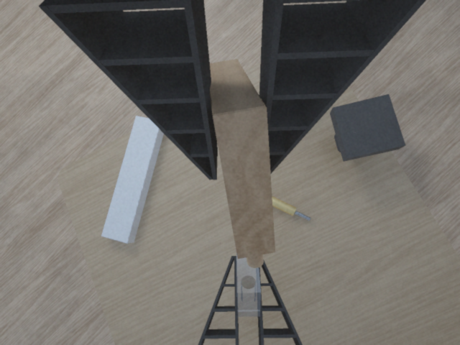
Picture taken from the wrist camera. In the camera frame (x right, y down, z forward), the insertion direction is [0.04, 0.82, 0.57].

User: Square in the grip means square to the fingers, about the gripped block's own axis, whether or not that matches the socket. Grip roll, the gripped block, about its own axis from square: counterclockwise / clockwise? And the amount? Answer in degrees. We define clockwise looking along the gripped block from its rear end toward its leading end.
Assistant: counterclockwise, 7°

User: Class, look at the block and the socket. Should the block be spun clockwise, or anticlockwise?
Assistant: clockwise

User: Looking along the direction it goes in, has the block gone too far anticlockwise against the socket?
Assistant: Yes

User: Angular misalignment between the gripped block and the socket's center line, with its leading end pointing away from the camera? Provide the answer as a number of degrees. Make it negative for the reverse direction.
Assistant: 0

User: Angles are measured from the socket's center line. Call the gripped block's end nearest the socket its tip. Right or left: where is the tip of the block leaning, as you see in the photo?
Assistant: right

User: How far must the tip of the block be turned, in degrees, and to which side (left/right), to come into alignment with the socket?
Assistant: 5 degrees, left

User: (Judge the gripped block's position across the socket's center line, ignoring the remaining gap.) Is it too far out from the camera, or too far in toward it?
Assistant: Too far in toward the camera, 9.7 mm.

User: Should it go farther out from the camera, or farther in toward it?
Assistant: Farther out from the camera, 9.7 mm.

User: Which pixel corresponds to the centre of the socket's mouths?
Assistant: (246, 251)

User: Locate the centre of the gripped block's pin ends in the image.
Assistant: (247, 229)

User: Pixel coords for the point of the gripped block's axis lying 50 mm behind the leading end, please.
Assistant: (236, 139)

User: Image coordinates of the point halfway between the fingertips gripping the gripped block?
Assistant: (237, 163)

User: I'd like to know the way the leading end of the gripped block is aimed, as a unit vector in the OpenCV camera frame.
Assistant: [0.13, 0.82, 0.56]

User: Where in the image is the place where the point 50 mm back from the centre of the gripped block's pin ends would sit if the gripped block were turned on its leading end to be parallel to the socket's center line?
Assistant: (247, 139)

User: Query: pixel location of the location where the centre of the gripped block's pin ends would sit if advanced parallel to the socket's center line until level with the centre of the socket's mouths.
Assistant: (247, 265)

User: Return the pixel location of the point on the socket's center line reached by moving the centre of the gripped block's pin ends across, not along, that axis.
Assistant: (246, 215)
